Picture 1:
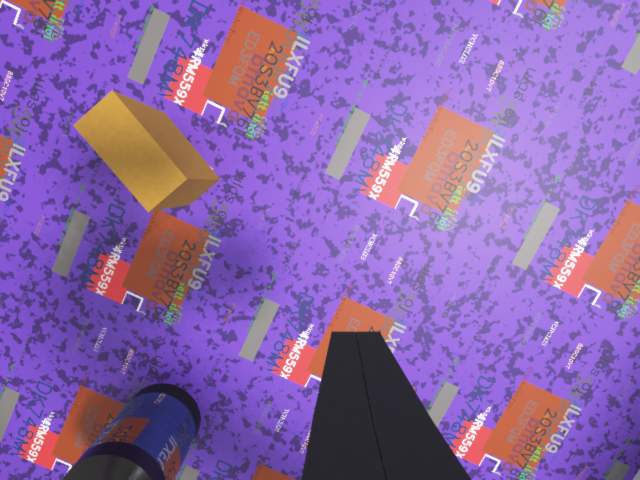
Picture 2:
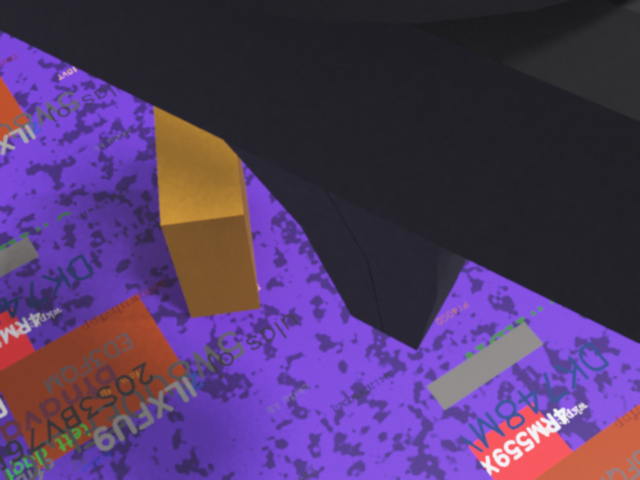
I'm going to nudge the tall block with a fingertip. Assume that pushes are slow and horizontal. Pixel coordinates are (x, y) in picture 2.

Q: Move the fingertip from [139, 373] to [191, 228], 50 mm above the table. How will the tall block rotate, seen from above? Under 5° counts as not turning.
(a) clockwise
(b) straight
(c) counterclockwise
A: b
